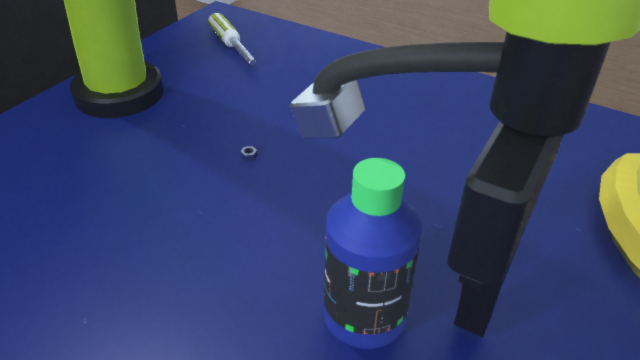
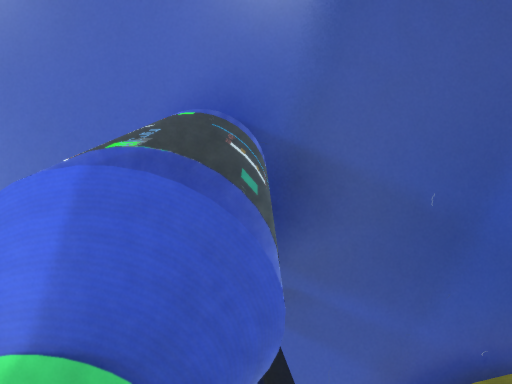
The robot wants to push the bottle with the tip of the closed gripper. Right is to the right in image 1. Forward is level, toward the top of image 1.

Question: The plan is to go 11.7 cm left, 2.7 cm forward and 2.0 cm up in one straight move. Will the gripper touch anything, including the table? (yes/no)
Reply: yes
